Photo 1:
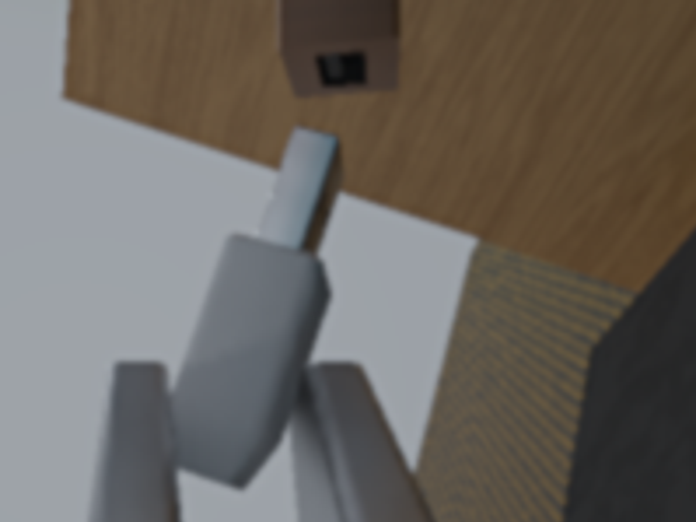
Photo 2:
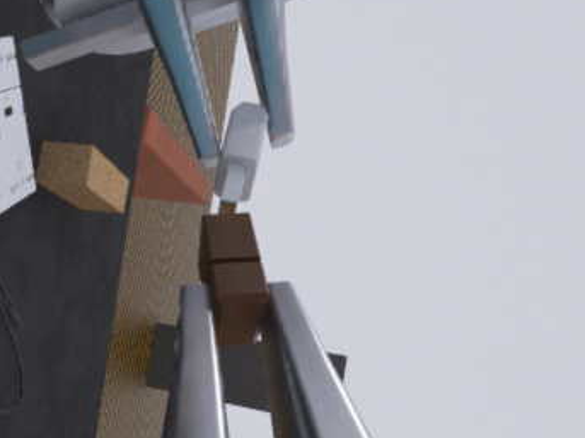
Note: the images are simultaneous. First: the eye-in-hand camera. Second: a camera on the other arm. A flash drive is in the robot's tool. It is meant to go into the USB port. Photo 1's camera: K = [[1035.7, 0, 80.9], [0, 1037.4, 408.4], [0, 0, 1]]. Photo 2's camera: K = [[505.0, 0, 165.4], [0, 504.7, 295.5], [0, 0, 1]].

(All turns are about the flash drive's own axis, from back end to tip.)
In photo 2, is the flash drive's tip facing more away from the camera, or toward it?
toward

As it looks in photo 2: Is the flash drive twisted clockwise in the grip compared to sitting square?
yes

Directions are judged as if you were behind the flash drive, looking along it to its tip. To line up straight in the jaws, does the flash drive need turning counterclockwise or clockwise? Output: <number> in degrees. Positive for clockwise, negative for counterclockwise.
+18

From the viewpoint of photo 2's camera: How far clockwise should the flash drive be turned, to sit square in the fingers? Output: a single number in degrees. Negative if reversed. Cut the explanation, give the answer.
-18
